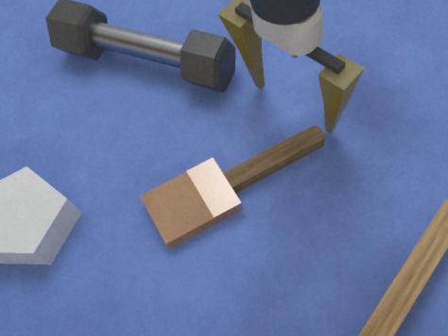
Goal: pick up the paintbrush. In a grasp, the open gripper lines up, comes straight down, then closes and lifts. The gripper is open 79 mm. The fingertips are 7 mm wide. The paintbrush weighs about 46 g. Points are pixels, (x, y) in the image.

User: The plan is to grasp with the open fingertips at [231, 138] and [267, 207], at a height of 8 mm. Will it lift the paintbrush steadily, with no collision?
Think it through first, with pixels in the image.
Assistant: Way in: clear.
The fingers overlap it by 4 mm from their tips.
Width at the pads: 17 mm
Once gripped, the pads press on it head-on.
Weight: about 46 g
Center of mass: [223, 186], 26 mm horizontally from the middle of where it's gripped
The pads can hold that.
Answer: Yes.
